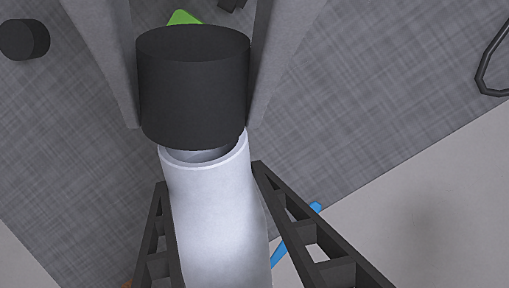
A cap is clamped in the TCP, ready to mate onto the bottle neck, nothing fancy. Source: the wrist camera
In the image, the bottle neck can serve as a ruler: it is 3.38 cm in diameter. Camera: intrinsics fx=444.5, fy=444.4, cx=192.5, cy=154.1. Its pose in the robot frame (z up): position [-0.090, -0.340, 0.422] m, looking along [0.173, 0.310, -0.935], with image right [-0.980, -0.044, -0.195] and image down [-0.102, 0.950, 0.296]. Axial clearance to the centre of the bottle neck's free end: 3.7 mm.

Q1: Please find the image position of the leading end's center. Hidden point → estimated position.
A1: (192, 123)
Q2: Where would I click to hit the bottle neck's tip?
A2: (201, 138)
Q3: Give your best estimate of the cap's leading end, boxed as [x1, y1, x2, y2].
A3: [141, 101, 244, 151]
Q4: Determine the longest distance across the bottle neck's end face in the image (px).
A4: 88
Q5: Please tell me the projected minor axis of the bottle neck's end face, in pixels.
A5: 51
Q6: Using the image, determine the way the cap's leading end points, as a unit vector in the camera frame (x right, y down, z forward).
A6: [0.00, 0.84, 0.55]
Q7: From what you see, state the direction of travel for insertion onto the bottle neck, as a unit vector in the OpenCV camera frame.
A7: [0.16, 0.77, 0.61]
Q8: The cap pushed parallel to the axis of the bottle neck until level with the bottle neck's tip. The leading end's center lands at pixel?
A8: (194, 131)
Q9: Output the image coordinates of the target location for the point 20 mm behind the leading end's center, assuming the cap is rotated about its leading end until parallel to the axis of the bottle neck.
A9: (183, 76)
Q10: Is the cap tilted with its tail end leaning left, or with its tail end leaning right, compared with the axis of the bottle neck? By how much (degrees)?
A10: 10° right
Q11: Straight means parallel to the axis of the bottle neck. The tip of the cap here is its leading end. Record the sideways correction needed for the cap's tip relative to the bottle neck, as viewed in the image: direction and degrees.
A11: Right, 10°
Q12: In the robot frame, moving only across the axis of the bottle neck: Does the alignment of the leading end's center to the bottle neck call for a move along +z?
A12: Yes
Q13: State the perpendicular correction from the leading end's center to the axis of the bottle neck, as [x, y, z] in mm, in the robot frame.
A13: [-3.6, 1.3, 4.4]
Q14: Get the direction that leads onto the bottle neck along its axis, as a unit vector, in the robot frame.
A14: [-0.13, 0.92, -0.37]
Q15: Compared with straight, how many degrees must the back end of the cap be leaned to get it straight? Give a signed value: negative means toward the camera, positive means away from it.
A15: -4°
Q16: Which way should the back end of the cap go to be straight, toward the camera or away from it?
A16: Toward the camera, by 4°.
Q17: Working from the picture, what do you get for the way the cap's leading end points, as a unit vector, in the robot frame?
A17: [0.01, 0.97, -0.26]
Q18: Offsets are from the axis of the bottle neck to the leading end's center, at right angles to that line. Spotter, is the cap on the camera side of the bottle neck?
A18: No
